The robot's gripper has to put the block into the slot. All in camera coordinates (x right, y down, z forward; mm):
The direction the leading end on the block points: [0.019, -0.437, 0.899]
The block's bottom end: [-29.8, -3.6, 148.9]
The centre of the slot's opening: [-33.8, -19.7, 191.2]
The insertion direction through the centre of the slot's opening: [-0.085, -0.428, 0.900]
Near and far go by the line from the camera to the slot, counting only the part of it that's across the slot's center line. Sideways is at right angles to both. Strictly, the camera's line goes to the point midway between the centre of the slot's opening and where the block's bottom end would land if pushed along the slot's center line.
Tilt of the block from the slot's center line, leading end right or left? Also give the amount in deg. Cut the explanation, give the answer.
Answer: 6° right
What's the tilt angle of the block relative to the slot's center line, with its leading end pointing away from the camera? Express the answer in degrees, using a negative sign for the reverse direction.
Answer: -2
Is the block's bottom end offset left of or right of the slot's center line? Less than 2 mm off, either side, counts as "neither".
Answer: neither
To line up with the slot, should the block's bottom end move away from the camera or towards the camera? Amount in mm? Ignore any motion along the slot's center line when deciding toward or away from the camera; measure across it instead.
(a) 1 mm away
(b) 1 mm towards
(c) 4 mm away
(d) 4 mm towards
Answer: c
